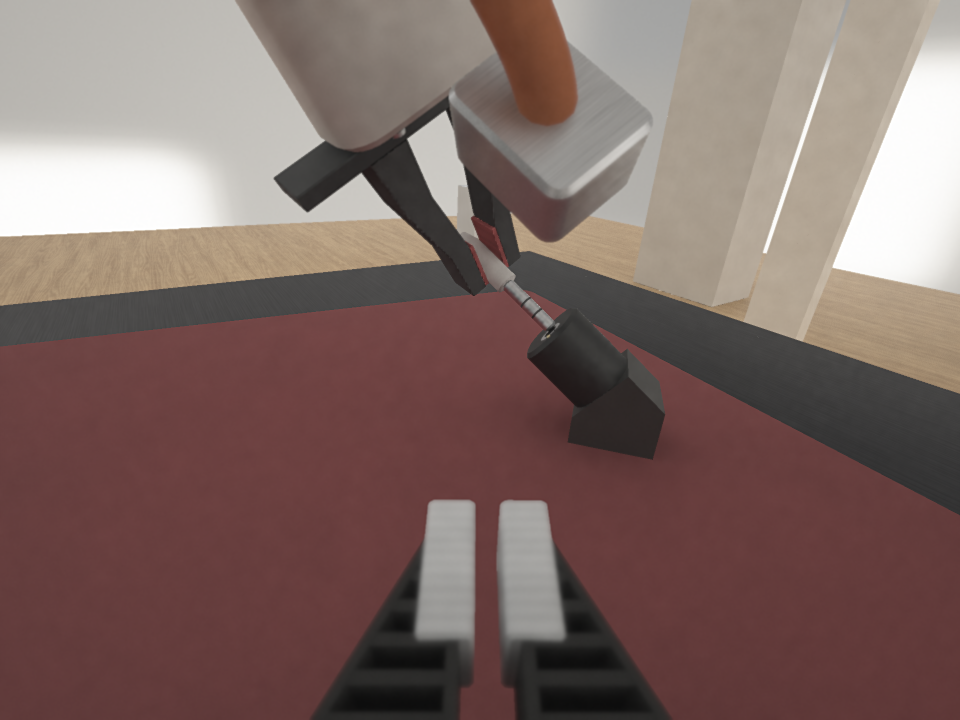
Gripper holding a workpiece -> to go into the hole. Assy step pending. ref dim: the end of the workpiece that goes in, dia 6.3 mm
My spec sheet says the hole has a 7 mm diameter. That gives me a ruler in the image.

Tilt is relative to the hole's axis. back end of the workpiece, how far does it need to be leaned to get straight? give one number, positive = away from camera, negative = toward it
-17°
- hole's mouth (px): (550, 331)
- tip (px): (551, 328)
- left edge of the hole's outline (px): (544, 337)
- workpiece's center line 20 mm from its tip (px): (521, 298)
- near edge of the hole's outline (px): (551, 332)
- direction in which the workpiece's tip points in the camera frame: [0.67, 0.71, -0.19]
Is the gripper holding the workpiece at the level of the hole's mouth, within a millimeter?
yes
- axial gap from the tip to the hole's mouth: 0.8 mm
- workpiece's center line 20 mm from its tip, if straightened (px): (521, 297)
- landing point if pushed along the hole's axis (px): (552, 329)
